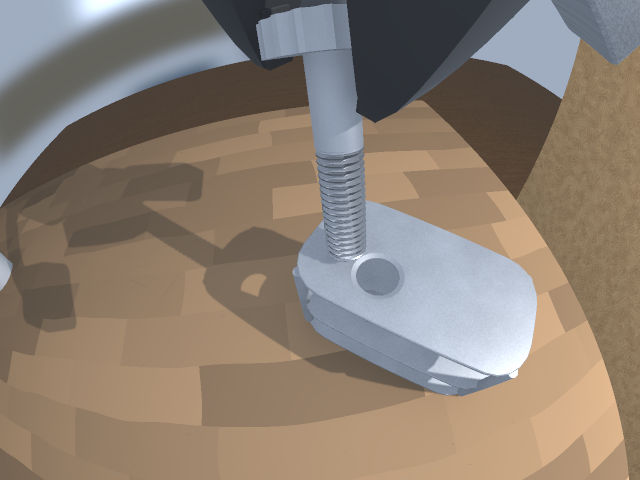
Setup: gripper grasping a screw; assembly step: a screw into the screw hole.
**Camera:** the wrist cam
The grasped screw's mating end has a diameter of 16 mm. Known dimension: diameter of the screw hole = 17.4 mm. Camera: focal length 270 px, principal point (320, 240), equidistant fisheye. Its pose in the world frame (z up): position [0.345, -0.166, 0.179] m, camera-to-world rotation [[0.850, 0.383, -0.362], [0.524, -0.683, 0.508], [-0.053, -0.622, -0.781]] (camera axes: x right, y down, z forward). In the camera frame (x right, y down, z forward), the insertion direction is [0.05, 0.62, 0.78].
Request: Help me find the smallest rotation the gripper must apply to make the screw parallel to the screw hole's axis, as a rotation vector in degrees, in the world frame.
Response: [9, 10, 0]

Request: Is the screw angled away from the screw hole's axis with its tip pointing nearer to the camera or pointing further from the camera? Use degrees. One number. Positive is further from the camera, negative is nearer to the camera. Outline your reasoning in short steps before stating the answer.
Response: If it were straight, the screw would be seen about 36° from end-on
It's seen about 49° from end-on
Its tail end leans 49 - 36 = 13° further from the camera, so its tip points nearer to the camera
Answer: -13

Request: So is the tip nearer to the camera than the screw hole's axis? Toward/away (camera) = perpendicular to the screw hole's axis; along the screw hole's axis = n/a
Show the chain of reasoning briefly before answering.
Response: Tip at (346, 249), screw hole at (378, 274)
Gap along the axis ≈ 2.8 mm
Pushed straight in, it lands at (346, 253)
Its miss has a component of 17.3 px further from the camera
Scale that way ≈ 2.08 px/mm
Offset = 17.3 / 2.08 = 8.3 mm
Answer: no

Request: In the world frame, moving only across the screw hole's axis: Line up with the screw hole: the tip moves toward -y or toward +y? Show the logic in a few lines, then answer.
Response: Move to the right ≈ 13.8 mm, along [0.94, 0.34, 0.00]
Move further from the camera ≈ -8.3 mm, along [-0.34, 0.94, 0.00]
y: 13.8 × 0.34 + -8.3 × 0.94 = -3.1 mm
Answer: -y

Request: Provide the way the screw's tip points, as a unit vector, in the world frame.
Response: [0.17, -0.16, -0.97]

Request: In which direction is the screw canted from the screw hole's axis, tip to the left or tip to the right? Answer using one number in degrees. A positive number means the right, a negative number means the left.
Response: 6

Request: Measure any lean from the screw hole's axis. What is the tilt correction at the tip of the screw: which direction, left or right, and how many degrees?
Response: Left, 6°

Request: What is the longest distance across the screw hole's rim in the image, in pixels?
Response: 44 px

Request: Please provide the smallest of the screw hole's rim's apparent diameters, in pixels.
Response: 37 px

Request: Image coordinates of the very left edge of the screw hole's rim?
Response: (356, 272)

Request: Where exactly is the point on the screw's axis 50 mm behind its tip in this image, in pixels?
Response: (337, 125)

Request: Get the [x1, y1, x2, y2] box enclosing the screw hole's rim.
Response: [356, 256, 399, 294]

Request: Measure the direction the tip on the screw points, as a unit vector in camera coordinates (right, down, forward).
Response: [0.11, 0.78, 0.62]

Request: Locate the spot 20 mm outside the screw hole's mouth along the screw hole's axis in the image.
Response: (385, 243)

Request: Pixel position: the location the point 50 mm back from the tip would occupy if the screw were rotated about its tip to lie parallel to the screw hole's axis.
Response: (349, 138)

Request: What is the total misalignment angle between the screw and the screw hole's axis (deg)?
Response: 13 degrees
